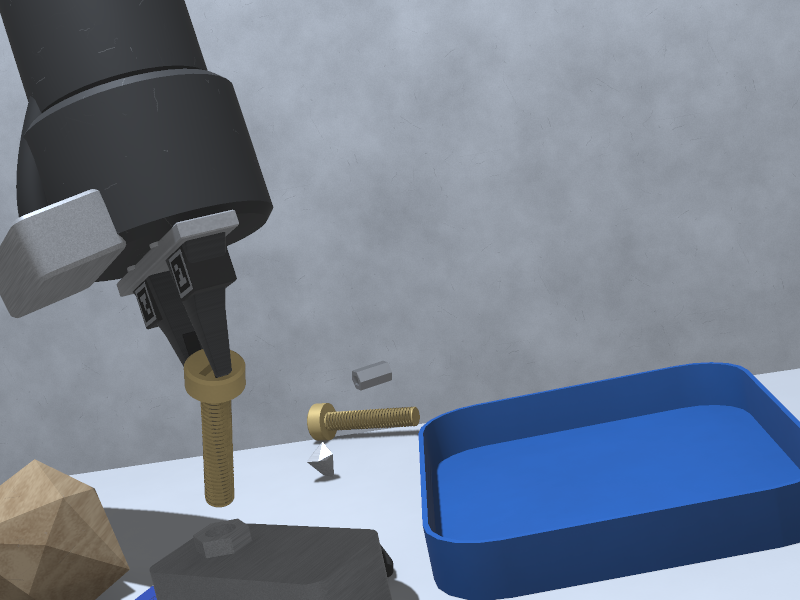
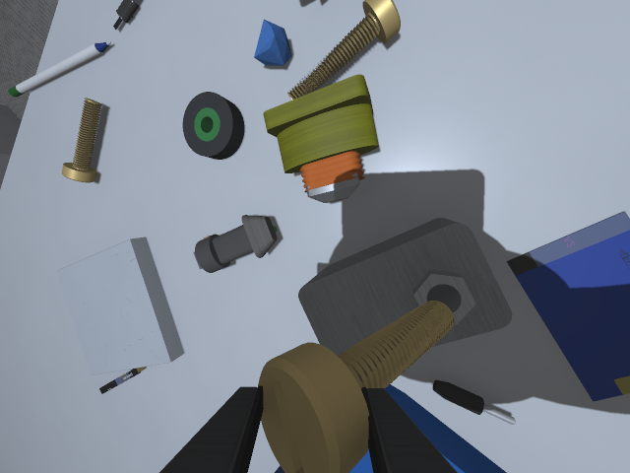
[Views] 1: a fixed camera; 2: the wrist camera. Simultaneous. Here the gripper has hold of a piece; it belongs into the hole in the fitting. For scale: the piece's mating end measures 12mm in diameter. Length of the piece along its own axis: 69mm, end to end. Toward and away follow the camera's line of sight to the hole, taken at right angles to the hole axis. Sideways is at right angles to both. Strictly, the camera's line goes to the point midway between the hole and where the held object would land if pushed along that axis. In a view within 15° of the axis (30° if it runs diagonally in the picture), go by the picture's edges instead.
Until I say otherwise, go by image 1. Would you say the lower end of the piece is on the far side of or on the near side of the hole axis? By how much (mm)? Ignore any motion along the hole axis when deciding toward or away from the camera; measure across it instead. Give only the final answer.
3.2 mm to the near side

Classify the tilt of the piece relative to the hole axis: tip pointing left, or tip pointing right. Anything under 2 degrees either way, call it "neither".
Left

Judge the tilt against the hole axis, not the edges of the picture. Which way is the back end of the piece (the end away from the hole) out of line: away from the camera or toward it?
Toward it

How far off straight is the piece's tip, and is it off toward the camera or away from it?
26°, away from the camera

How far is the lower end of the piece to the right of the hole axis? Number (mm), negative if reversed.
2.8

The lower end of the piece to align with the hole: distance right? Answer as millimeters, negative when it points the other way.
-2.8
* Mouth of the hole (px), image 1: (220,530)
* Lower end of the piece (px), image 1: (219,497)
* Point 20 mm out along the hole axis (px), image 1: (209,484)
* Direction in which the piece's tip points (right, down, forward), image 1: [-0.05, 0.81, 0.58]
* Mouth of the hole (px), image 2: (443,299)
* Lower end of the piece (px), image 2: (437,316)
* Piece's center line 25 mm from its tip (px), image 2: (404,340)
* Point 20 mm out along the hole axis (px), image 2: (452,319)
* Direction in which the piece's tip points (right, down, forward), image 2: [0.72, -0.07, 0.69]
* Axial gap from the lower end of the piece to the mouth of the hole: 14.5 mm
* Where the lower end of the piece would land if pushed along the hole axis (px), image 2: (433,301)
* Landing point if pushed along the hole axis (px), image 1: (227,531)
